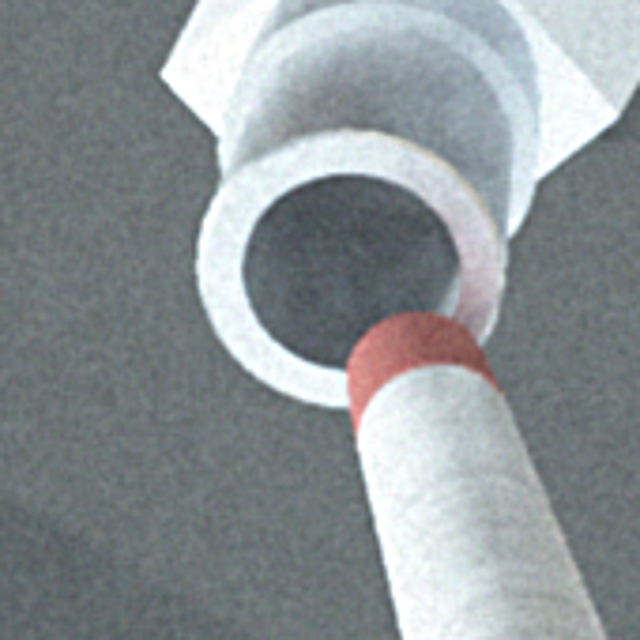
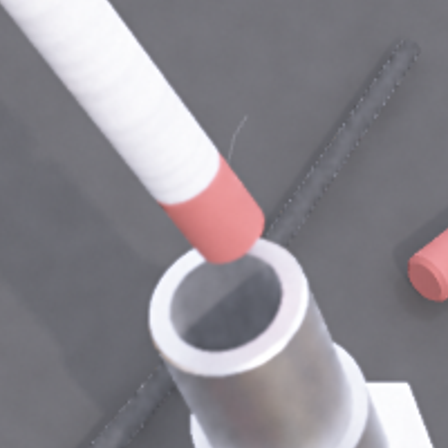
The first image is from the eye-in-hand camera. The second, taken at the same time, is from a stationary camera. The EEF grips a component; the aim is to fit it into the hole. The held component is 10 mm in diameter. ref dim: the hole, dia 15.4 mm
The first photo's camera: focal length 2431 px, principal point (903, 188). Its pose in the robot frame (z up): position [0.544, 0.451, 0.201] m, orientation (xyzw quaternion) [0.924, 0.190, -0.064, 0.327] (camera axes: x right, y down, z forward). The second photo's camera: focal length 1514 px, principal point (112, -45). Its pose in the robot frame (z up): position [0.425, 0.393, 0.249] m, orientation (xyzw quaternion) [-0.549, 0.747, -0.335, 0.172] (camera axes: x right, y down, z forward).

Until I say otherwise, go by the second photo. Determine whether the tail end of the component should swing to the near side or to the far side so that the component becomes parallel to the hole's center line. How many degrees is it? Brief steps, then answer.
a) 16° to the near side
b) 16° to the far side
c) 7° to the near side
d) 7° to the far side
Leading end at (233, 236)
30 mm back along its center line: (119, 87)
If it were straight, that would be at (162, 83)
The difference has a component of 19.0 px to the far side
At about 5.57 px/mm, that's 19.0 / 5.57 = 3.4 mm
Its tail end leans asin(3.4 / 30) = 7° that way, so its leading end points to the near side
Answer: c
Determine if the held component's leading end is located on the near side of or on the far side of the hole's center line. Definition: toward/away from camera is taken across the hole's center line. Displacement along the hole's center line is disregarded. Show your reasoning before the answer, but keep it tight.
The second photo: leading end at (233, 236), hole at (225, 301)
The first photo: leading end at (416, 375), hole at (352, 274)
Let g be the gap along the axis, d the offset away from the second photo's camera, and s the offset to the right in the second photo
s ≈ 4.6 mm
In the second photo it looks 7.0 mm out along the axis: 0.63 g + 0.77 d - 0.01 s = 7.0
In the first photo it looks 5.9 mm across the axis (right is positive): 0.99 d - 0.1 s = 5.9
Solving: g = 3.3 mm, d = 6.4 mm
Answer: Far side
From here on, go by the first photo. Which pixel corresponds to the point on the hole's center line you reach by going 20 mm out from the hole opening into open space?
(324, 394)
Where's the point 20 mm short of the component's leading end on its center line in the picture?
(447, 470)
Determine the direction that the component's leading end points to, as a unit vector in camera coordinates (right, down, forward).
[-0.29, -0.23, 0.93]
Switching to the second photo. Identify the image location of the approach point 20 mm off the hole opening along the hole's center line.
(178, 204)
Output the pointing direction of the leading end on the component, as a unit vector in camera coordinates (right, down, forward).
[0.50, 0.70, 0.50]
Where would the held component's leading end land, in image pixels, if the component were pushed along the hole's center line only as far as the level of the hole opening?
(240, 251)
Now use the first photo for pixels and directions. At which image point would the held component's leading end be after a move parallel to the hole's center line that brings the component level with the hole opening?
(419, 356)
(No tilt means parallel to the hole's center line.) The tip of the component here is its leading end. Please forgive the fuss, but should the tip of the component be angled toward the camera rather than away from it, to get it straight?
Yes
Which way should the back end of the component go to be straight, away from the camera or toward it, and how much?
Away from the camera, 8 degrees.
